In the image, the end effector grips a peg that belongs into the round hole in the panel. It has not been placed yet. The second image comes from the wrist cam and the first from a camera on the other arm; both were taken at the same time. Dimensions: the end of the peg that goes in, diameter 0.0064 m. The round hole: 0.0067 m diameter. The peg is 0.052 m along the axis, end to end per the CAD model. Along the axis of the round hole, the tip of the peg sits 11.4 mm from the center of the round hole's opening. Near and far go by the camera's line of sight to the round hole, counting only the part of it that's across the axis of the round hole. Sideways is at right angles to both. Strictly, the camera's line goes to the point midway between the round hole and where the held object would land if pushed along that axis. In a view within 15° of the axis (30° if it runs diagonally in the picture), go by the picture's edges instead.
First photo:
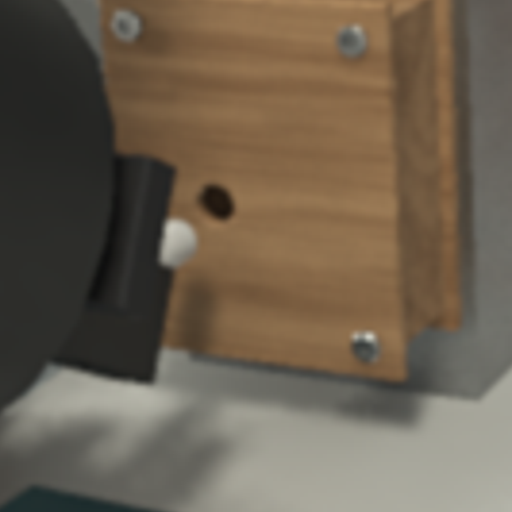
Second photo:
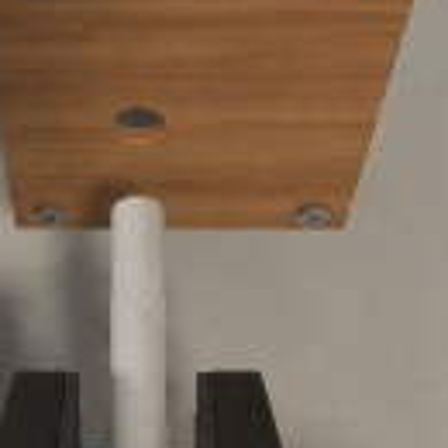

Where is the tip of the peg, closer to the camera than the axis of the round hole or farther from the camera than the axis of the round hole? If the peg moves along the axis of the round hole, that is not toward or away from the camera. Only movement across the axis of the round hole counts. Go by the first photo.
Farther
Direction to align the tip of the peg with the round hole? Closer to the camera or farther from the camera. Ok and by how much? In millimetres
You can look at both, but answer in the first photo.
Closer, 1.1 mm
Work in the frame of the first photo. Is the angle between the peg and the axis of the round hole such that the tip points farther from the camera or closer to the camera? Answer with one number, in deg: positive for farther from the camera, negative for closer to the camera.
0
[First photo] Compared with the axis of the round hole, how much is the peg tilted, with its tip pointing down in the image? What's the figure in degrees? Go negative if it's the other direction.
1
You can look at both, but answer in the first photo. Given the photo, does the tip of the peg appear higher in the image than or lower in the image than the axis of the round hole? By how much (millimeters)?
Lower, 1.6 mm
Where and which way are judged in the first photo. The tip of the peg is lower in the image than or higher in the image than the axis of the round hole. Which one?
Lower
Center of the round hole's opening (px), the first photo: (214, 205)
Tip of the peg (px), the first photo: (179, 240)
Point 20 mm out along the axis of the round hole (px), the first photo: (150, 246)
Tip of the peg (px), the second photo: (137, 208)
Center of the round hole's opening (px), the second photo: (138, 126)
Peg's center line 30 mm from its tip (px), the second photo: (137, 432)
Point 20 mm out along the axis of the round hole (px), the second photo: (138, 260)
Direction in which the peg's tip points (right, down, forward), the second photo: [0.00, -0.87, 0.50]
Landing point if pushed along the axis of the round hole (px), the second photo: (137, 134)
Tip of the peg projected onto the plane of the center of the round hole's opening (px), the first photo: (215, 216)
